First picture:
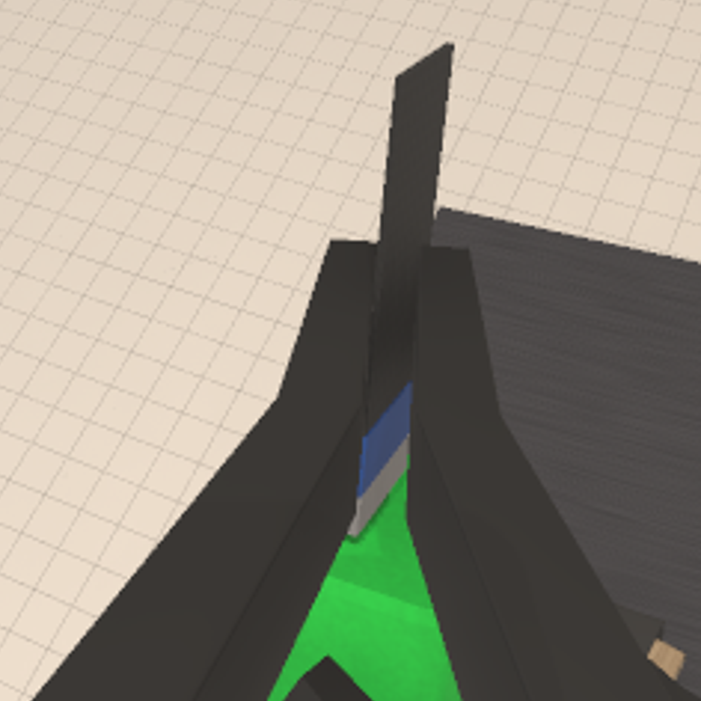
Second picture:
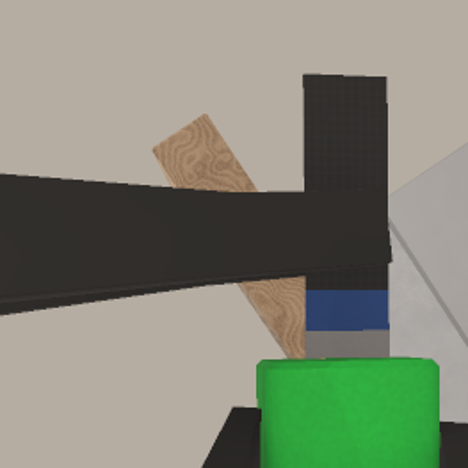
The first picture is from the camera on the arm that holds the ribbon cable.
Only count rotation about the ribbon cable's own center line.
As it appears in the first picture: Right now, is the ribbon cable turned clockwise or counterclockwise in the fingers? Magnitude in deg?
clockwise, 19 degrees

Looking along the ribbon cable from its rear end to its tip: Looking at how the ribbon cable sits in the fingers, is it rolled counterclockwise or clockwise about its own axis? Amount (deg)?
clockwise, 19 degrees
